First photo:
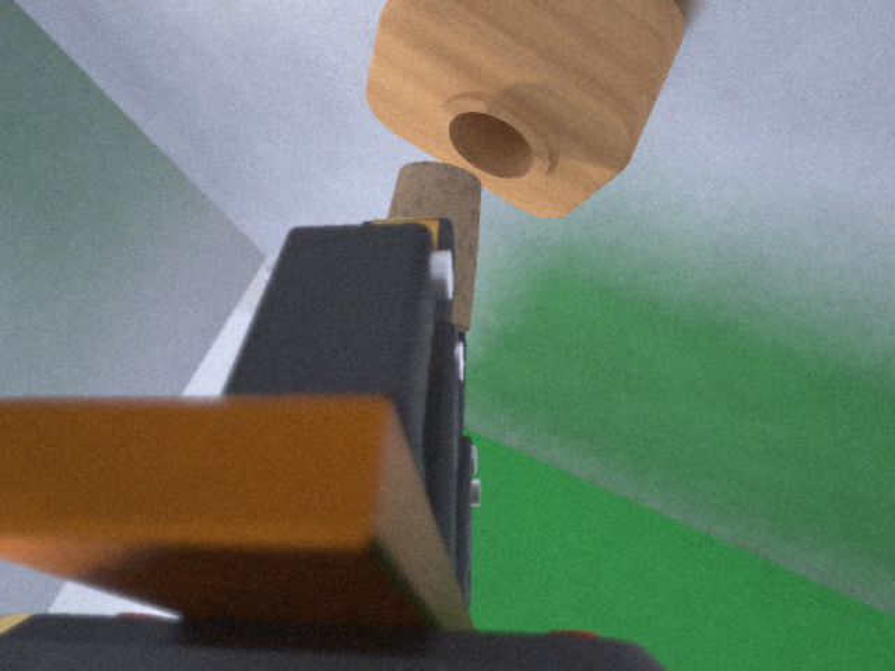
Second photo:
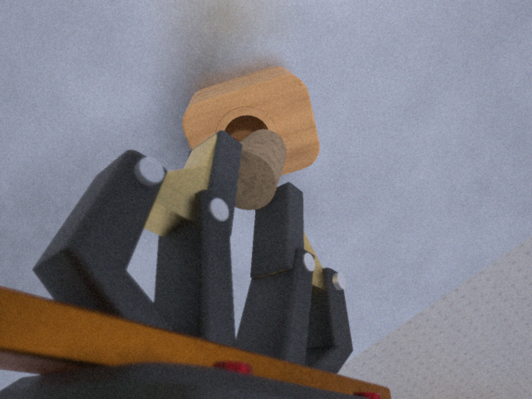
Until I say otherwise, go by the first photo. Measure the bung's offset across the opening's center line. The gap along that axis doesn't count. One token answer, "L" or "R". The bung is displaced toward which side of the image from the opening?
L

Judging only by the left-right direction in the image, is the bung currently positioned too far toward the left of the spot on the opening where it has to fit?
Yes

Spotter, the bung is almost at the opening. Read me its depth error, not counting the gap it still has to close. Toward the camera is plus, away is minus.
+2.1 mm

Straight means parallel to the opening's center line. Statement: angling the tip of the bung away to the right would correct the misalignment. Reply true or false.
true

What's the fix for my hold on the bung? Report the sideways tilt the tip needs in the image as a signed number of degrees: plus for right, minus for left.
18°

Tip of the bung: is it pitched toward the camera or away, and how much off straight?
Toward, 6°

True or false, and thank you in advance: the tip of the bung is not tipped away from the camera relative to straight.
True
